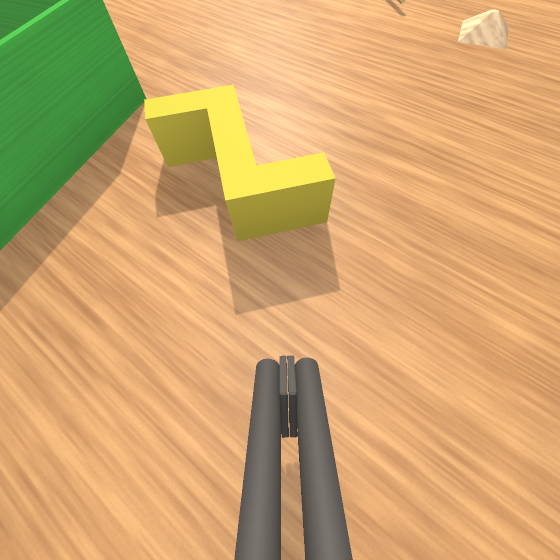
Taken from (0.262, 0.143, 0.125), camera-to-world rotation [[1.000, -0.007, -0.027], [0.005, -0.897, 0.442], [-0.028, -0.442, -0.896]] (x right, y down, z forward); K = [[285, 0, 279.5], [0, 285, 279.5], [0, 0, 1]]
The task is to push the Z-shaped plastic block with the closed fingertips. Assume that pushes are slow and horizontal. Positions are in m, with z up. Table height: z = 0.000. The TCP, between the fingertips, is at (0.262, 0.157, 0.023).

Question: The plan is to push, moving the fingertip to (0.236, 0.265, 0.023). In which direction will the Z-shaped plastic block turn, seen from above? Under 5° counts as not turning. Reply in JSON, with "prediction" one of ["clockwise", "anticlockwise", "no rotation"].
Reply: {"prediction": "no rotation"}
